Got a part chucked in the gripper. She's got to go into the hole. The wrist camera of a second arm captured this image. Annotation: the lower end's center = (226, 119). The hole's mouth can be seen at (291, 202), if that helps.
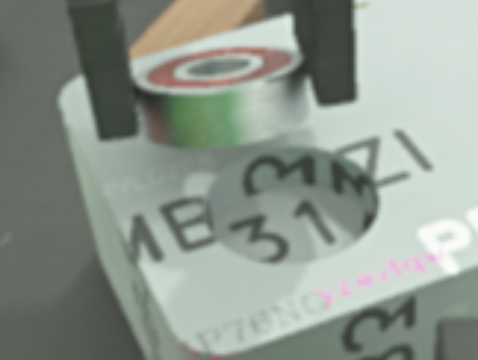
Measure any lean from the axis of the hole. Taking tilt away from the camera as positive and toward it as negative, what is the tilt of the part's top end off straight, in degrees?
+19.5°

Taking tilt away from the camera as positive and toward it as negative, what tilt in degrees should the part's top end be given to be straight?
-19.5°

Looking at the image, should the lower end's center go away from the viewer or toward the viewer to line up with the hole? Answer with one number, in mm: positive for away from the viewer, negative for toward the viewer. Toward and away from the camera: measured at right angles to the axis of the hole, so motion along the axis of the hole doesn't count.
-10

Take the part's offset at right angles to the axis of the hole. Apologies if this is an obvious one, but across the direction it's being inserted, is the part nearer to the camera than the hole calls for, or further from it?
further

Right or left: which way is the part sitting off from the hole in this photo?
left

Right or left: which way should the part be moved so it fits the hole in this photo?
right

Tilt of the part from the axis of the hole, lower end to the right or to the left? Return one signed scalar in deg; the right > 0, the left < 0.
1.7
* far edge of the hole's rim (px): (284, 147)
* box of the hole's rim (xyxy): [202, 146, 380, 264]
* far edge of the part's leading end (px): (226, 96)
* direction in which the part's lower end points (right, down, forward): [0.11, 0.87, 0.48]
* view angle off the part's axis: 73.2°
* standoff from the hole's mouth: 6 mm
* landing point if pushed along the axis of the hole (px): (231, 158)
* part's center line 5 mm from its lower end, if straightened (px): (222, 87)
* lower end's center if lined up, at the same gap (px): (288, 163)
